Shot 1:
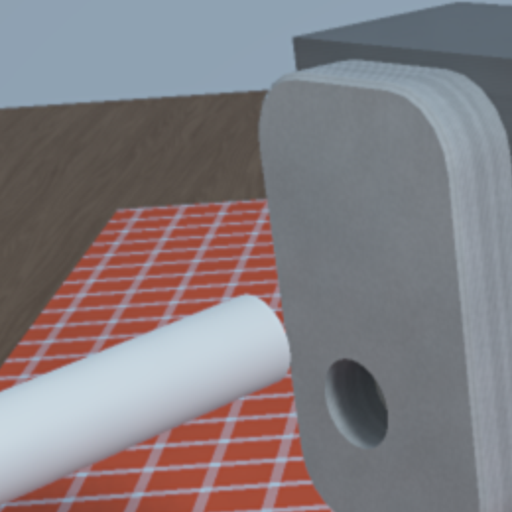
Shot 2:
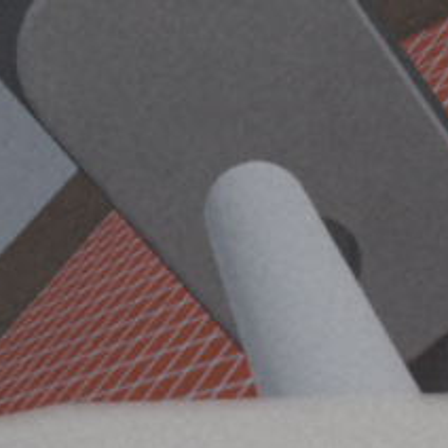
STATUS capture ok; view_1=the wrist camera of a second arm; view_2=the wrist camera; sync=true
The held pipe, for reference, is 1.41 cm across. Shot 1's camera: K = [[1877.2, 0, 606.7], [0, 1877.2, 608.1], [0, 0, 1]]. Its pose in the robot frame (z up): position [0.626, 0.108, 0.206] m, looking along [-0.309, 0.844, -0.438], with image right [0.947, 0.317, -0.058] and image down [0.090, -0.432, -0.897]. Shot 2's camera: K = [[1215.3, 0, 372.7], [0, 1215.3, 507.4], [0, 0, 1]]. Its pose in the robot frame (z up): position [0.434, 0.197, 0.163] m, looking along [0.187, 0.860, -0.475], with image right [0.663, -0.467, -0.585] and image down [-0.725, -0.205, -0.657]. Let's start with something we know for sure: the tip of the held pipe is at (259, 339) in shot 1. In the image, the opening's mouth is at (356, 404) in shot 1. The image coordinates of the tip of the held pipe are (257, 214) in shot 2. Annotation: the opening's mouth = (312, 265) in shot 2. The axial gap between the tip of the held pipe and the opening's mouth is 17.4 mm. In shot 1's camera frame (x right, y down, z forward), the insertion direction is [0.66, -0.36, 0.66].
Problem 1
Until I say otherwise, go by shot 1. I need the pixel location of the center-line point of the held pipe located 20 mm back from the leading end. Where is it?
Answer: (154, 383)

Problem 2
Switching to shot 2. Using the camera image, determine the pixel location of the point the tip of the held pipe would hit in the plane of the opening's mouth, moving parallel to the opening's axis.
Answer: (246, 183)

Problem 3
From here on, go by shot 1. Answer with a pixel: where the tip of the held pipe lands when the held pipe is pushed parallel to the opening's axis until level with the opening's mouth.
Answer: (344, 309)

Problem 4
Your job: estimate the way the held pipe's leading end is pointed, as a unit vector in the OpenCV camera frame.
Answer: [0.65, -0.42, 0.64]

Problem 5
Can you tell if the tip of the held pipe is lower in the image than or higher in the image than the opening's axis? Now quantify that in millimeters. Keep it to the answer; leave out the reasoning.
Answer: 14.7 mm higher

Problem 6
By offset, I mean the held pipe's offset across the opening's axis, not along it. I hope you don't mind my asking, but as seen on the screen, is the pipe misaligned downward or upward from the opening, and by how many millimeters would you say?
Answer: Upward, 14.7 mm

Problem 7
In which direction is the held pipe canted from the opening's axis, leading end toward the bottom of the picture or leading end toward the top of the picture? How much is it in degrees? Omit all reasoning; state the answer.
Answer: 3 deg up

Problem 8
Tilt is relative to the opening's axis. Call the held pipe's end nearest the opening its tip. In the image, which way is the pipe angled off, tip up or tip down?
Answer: Tip up

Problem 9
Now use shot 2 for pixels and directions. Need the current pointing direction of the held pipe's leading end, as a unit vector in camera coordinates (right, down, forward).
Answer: [-0.21, -0.50, 0.84]

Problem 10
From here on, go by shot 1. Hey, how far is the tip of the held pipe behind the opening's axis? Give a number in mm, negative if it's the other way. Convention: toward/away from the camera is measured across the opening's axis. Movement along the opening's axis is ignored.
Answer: -6.1

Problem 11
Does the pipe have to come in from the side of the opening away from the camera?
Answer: No

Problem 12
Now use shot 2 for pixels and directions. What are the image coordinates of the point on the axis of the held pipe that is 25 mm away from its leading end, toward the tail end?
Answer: (285, 278)

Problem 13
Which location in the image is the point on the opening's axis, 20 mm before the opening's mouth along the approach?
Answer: (331, 307)

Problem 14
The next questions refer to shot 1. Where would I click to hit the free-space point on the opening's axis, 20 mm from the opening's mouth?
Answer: (260, 441)
